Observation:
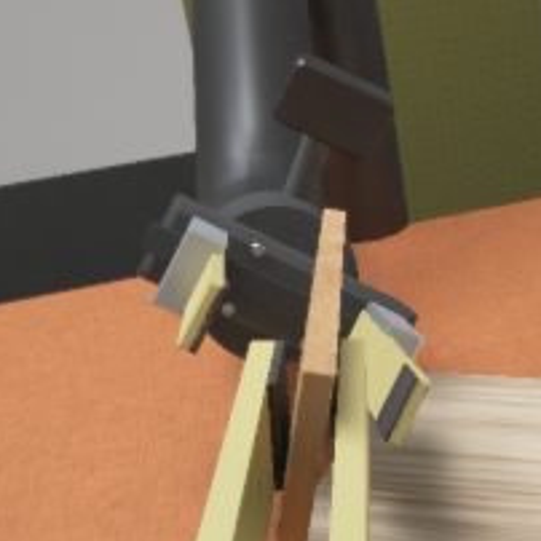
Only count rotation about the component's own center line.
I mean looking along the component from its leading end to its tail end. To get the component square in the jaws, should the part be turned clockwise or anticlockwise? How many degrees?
clockwise, 11 degrees
